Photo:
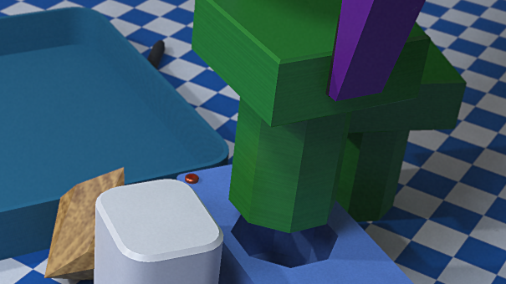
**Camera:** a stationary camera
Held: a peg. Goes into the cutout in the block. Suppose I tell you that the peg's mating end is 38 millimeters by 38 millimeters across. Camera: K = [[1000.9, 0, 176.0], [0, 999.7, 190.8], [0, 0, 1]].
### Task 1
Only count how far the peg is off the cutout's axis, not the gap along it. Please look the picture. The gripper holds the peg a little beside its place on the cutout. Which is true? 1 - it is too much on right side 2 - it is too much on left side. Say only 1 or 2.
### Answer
2

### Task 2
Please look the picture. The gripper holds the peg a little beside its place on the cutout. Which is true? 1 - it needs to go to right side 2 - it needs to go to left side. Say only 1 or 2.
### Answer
1

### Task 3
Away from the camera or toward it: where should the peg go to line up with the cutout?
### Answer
Toward it
